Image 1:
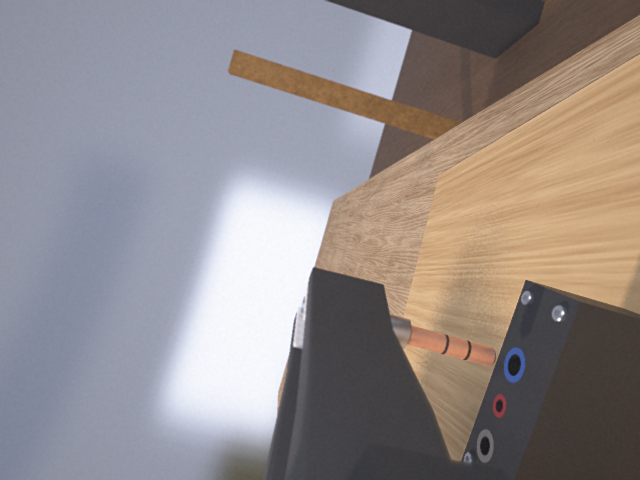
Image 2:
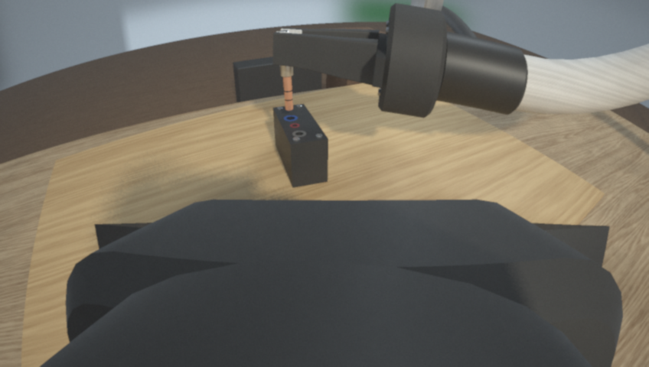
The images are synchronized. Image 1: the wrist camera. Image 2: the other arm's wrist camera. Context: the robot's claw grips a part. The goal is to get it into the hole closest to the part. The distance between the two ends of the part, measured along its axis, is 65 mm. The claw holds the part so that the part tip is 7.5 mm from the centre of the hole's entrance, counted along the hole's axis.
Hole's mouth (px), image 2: (290, 118)
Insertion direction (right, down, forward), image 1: [0.96, 0.28, 0.09]
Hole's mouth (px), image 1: (514, 364)
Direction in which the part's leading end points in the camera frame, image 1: [0.96, 0.27, 0.05]
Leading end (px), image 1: (492, 357)
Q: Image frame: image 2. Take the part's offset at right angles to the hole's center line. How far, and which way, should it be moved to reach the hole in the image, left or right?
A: 0.8 mm right
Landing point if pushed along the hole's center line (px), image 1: (513, 363)
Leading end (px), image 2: (289, 109)
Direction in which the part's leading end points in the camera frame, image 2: [0.02, 0.80, 0.60]
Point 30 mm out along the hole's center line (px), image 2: (289, 83)
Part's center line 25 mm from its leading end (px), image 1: (420, 337)
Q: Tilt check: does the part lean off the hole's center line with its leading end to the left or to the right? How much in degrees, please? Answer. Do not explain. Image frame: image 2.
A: 2 deg right
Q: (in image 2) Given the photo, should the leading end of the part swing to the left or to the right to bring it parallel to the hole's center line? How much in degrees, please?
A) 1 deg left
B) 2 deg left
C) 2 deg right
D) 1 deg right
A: B
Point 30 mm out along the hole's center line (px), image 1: (428, 341)
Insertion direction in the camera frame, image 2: [-0.01, 0.81, 0.58]
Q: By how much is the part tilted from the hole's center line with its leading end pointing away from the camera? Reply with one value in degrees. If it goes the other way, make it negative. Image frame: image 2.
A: 1
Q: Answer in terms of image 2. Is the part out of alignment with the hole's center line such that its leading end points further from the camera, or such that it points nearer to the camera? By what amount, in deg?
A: 1 deg further
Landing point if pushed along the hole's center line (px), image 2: (289, 118)
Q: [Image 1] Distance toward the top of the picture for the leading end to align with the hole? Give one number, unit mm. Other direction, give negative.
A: -0.5
